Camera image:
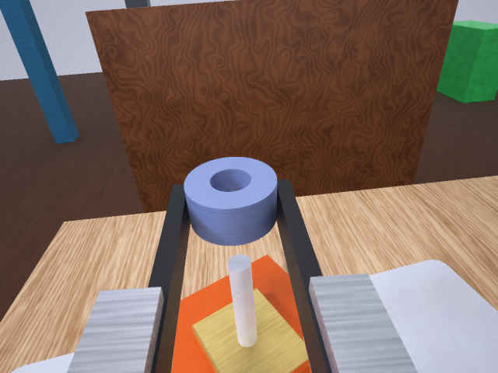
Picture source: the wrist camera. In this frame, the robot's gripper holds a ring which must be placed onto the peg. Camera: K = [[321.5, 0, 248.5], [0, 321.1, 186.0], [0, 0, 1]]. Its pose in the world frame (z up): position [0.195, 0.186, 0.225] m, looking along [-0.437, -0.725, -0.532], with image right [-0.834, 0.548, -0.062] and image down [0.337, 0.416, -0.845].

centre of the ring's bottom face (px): (233, 215)
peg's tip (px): (239, 262)
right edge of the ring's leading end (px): (276, 211)
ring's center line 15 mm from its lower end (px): (231, 189)
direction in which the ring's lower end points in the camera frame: [0.05, 0.82, 0.57]
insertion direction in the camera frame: [0.06, 0.84, 0.53]
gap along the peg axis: 0.0350 m

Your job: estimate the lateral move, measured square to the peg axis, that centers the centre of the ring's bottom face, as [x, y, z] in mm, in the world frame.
[-2.3, -4.2, 0.0]

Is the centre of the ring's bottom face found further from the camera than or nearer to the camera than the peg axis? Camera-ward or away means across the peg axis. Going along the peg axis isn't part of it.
nearer

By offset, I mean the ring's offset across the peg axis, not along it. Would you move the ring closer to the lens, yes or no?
No

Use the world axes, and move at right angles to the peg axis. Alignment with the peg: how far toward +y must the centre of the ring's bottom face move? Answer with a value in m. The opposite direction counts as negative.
-0.0042

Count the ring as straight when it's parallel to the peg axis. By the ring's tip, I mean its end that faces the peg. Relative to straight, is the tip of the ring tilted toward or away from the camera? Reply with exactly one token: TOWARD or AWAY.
AWAY

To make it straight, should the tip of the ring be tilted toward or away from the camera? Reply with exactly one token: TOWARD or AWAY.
TOWARD
